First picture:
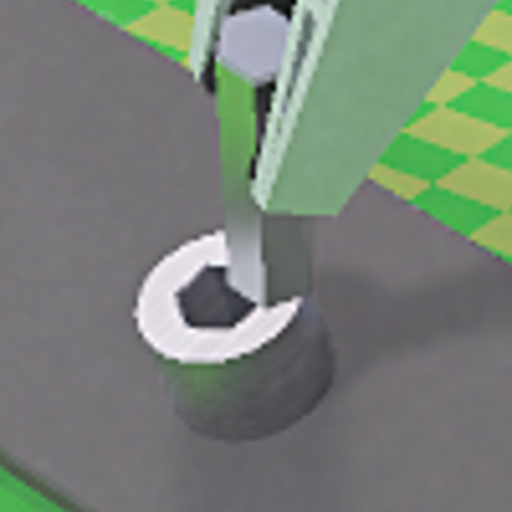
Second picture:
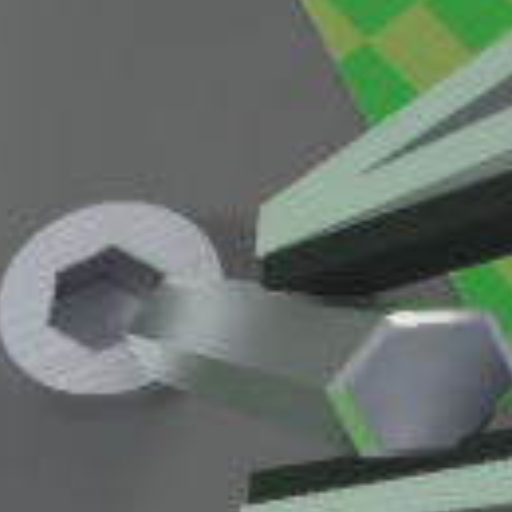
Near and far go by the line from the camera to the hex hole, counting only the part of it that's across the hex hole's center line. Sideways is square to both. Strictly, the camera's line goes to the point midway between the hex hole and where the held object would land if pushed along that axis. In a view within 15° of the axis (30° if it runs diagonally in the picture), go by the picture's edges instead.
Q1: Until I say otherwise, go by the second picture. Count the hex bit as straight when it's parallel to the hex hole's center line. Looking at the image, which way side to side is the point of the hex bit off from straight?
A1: Left
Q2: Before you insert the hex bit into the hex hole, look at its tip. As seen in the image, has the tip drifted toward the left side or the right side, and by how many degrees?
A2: The left side, 14 degrees
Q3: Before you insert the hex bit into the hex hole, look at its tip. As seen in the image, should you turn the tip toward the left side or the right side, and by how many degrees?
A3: The right side, 14 degrees
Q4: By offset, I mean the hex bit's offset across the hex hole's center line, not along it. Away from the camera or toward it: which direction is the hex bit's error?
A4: Toward the camera.
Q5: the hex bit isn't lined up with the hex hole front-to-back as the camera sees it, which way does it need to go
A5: back, away from the camera
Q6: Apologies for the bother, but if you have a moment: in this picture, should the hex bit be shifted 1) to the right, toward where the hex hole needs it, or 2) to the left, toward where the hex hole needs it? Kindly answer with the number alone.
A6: 2
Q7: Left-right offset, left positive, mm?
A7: -5.7 mm
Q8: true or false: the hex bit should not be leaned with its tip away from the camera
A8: true
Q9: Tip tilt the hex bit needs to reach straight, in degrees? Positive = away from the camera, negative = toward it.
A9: -15°
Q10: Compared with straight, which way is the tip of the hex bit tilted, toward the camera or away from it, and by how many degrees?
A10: Away from the camera, 15°
